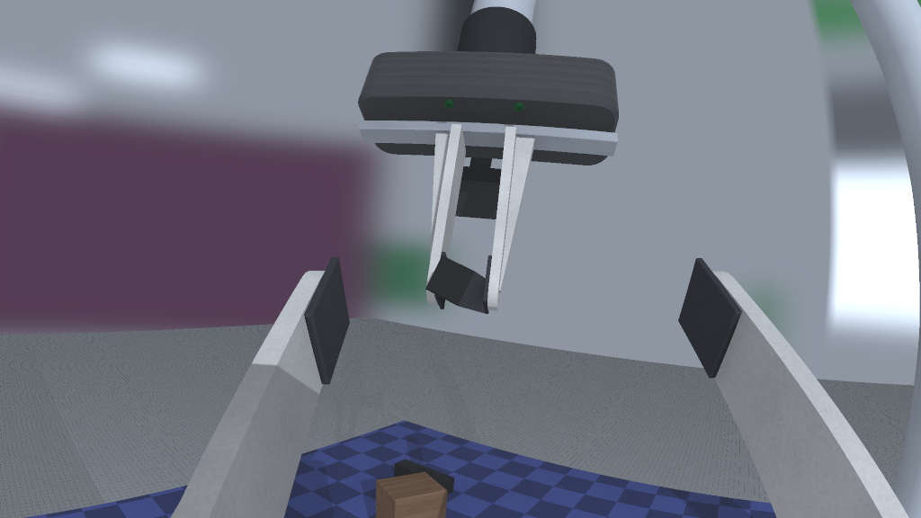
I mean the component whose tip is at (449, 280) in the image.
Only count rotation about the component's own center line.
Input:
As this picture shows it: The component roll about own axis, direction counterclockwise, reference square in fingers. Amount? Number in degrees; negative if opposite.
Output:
-21

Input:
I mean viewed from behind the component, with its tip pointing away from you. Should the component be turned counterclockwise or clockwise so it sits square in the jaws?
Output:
clockwise
